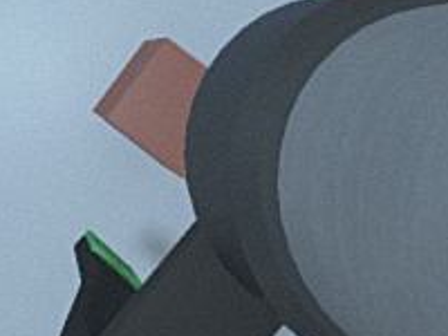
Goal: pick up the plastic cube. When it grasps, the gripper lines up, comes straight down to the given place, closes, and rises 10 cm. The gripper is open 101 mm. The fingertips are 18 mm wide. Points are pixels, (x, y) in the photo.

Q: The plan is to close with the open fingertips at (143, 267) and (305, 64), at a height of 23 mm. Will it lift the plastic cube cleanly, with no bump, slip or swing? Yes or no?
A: No
